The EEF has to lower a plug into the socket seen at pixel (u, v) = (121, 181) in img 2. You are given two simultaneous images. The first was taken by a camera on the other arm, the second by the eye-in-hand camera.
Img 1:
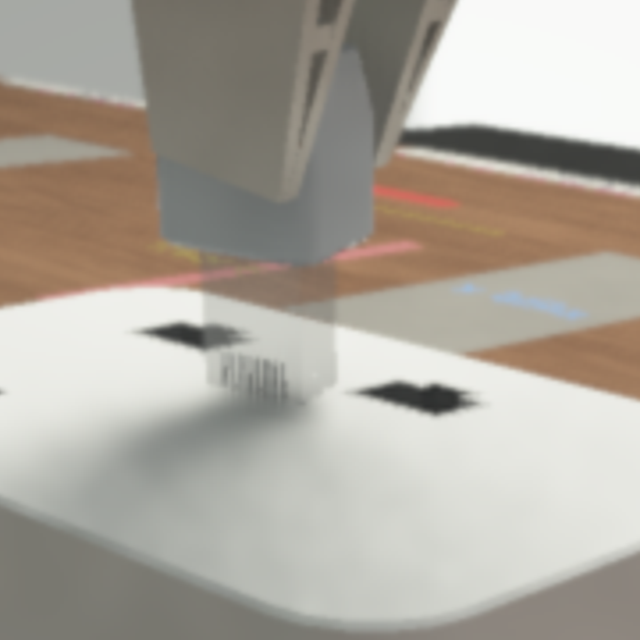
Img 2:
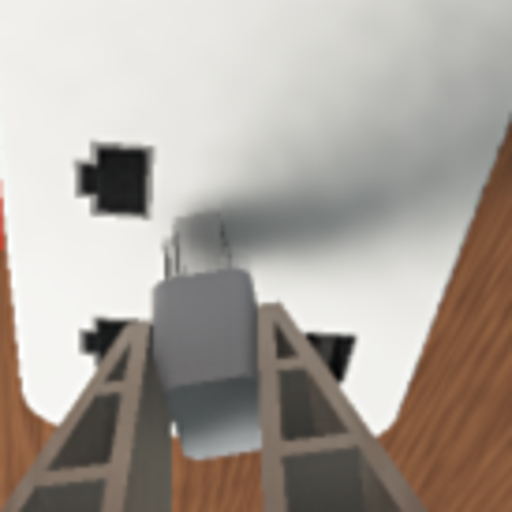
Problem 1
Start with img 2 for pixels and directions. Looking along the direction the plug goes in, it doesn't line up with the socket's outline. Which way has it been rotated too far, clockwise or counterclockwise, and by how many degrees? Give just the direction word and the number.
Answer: counterclockwise 15
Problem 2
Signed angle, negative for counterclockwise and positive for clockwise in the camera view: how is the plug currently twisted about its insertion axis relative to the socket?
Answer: -15°
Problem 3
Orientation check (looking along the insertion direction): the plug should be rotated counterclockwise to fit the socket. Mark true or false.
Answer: False
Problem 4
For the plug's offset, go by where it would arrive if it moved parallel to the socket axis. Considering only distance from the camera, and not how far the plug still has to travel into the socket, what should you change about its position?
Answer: Move it closer to the camera
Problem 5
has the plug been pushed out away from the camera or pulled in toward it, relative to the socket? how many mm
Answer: pushed out away from the camera, 9 mm
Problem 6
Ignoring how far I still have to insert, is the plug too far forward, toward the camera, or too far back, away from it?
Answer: It's too far back.
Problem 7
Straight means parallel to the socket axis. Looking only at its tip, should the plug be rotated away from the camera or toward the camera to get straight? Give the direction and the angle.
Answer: Toward the camera, 3°
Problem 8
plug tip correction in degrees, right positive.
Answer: 5
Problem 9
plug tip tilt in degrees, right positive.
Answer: -5
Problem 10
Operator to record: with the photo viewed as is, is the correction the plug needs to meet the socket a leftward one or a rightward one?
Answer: Leftward
